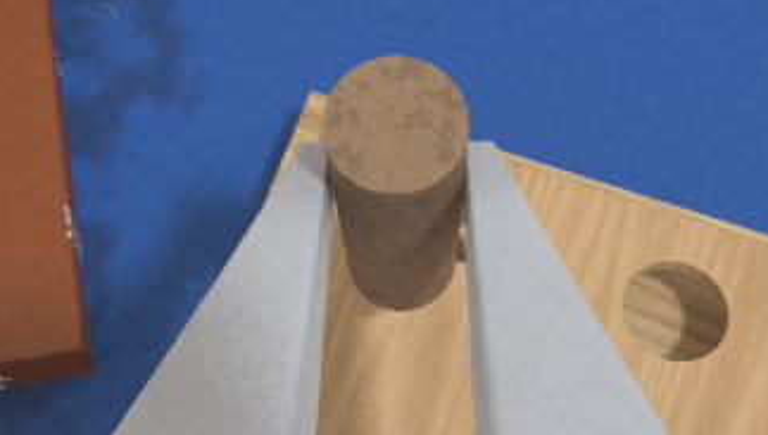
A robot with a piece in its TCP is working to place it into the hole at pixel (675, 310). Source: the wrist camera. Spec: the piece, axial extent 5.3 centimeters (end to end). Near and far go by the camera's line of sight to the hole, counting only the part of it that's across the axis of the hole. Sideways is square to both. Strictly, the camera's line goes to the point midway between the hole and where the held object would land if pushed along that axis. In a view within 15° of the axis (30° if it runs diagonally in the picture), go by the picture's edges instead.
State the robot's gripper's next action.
Tilt the piece's upper end 10° farther from the camera, pivoting on its tip. Shift the piece 0.0398 m right and 0.0197 m farther from the camera. Then push it straight in.
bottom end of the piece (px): (401, 258)
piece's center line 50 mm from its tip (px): (395, 133)
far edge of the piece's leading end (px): (422, 210)
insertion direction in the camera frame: [-0.06, 0.44, 0.90]
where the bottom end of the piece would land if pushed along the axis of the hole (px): (391, 317)
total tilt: 10°
